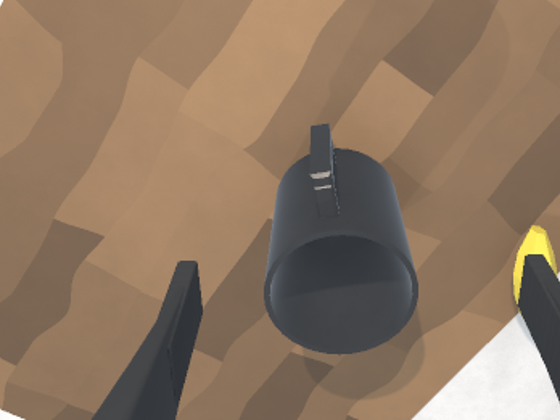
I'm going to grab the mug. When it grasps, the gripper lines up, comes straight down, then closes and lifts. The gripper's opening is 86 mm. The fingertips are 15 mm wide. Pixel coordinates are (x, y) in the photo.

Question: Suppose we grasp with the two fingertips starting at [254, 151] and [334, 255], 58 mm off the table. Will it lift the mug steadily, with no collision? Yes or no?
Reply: Yes
